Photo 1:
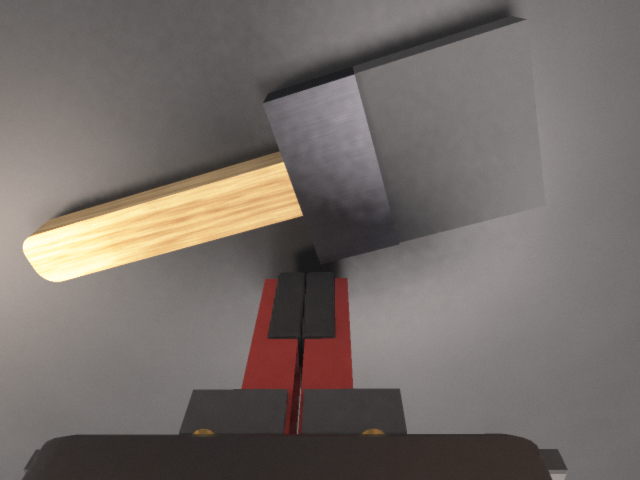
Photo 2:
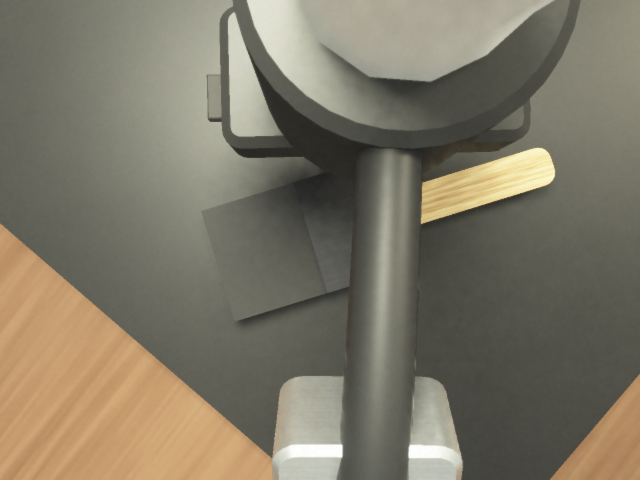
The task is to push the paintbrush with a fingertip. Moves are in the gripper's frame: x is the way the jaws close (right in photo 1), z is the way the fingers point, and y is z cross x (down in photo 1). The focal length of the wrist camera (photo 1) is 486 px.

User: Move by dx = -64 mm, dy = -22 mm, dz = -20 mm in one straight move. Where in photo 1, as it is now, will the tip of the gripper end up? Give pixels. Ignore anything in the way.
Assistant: (86, 276)

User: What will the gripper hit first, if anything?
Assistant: Nothing
